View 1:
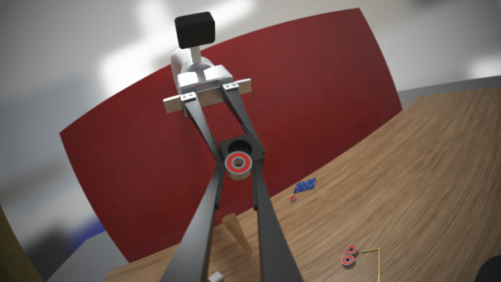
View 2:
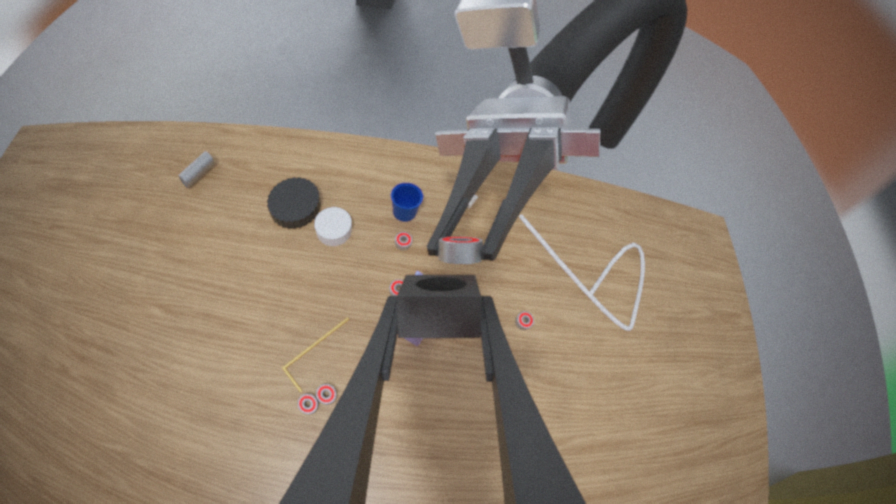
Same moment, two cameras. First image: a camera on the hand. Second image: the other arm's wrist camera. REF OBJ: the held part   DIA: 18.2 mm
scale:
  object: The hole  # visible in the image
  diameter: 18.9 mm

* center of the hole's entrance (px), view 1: (240, 149)
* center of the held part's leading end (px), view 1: (238, 168)
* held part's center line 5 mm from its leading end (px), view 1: (238, 164)
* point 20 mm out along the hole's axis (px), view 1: (239, 133)
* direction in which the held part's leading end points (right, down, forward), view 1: [-0.03, 0.58, 0.81]
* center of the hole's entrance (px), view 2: (441, 283)
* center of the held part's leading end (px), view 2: (460, 259)
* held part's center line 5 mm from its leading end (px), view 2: (460, 247)
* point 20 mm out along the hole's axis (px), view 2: (440, 229)
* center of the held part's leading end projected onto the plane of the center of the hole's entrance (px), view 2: (460, 271)
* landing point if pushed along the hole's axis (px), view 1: (238, 171)
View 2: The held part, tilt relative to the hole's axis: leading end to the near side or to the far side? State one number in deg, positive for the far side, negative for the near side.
-1
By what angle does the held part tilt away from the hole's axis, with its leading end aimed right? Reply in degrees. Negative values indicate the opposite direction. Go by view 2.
-1
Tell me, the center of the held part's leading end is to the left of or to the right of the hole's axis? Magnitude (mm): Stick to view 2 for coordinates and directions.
7.6 mm right
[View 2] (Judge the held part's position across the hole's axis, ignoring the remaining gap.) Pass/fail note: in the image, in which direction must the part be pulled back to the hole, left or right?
Left
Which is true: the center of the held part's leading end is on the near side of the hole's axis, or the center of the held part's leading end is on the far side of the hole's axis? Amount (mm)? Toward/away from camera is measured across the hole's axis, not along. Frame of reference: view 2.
18.2 mm to the far side
